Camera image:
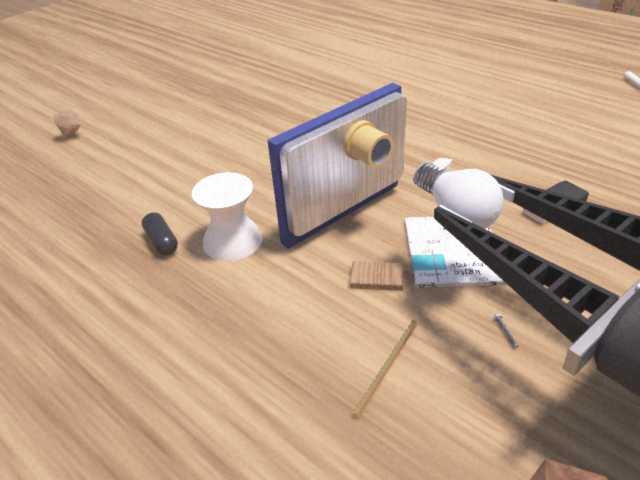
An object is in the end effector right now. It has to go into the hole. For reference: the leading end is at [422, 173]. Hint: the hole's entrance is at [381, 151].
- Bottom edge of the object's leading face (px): [415, 184]
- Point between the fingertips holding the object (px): [460, 195]
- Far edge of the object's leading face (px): [428, 176]
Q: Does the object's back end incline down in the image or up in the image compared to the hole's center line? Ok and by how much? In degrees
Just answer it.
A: Down, 1.6°
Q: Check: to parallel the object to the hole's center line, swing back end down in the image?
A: No
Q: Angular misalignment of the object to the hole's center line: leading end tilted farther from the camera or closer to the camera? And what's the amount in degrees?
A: Farther, 1.6°
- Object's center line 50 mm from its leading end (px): [485, 209]
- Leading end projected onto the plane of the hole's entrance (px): [379, 151]
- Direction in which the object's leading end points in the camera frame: [-0.62, -0.48, 0.62]
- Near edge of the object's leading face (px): [415, 170]
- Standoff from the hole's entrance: 37.0 mm
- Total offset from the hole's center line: 1.2 mm
